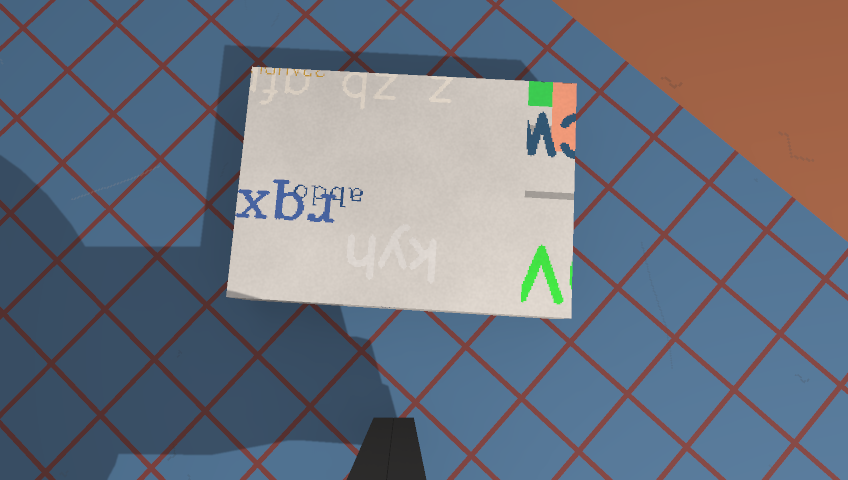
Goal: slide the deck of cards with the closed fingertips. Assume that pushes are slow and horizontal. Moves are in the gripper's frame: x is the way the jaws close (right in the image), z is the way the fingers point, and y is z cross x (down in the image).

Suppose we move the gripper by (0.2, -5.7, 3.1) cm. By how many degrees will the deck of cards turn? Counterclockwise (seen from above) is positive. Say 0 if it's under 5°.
0
